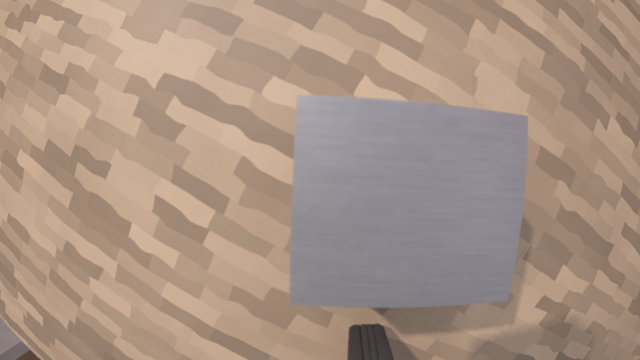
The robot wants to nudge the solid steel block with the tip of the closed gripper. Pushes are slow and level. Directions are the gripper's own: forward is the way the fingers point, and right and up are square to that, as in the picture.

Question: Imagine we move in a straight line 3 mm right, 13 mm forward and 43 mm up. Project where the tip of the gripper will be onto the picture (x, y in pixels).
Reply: (377, 223)

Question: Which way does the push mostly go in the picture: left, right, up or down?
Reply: up

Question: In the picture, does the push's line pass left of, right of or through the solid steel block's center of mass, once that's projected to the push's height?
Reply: Through it

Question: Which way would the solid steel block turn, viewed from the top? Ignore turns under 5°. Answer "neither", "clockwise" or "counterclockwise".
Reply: neither

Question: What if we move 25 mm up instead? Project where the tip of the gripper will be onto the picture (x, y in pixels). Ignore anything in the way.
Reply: (371, 282)
